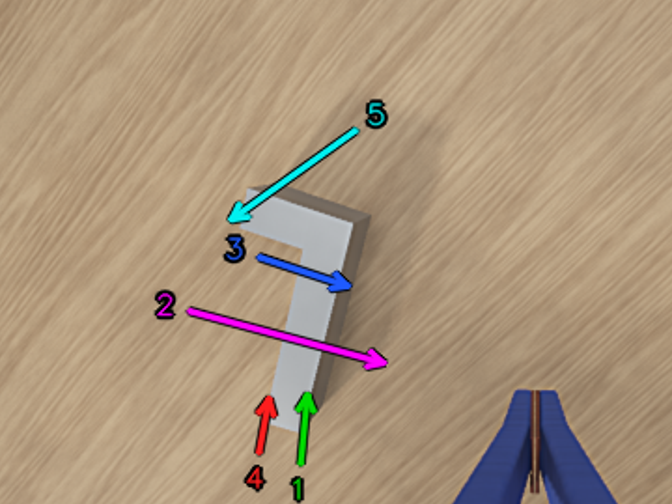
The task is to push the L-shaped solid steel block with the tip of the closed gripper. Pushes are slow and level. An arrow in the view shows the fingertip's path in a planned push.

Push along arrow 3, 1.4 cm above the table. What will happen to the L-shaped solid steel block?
It slides, and turns clockwise by about 25° (seen from above).
